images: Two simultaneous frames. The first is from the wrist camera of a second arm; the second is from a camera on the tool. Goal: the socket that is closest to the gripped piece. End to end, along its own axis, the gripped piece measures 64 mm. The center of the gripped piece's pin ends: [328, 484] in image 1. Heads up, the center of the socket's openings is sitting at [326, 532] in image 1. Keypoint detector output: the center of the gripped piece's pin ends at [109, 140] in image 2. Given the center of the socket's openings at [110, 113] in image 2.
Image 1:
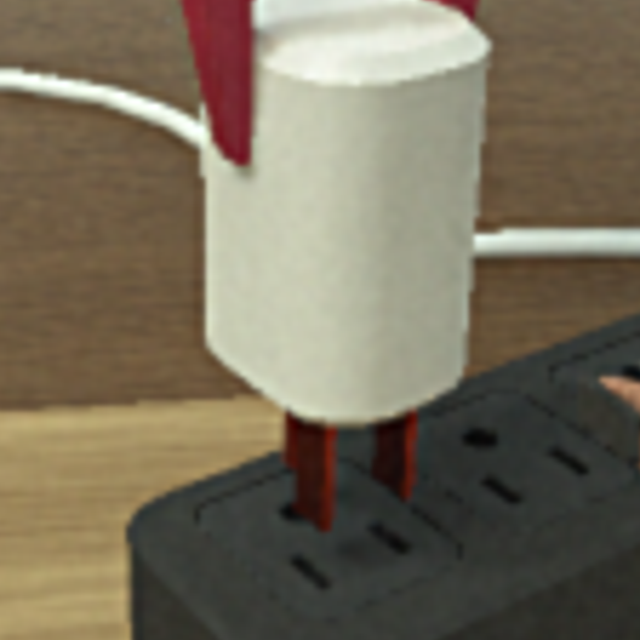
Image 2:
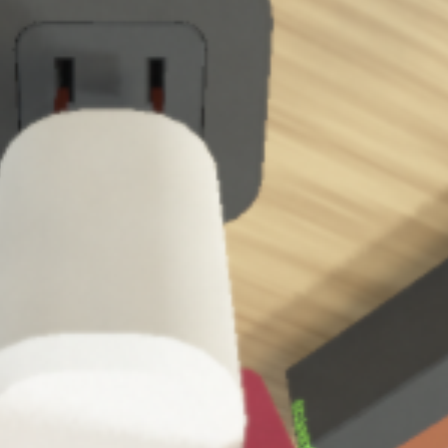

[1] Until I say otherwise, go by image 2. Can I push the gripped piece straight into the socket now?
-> Yes. It's lined up and straight, so guide it straight in.
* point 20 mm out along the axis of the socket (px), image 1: [331, 404]
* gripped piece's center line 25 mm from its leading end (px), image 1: [333, 316]
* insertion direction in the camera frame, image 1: [0.02, 0.90, 0.44]
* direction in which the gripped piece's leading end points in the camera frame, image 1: [0.02, 0.90, 0.44]
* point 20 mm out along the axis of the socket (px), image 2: [109, 187]
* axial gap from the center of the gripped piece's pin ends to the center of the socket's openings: 7.6 mm
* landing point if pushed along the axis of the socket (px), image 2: [110, 114]
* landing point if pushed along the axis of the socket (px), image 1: [326, 532]
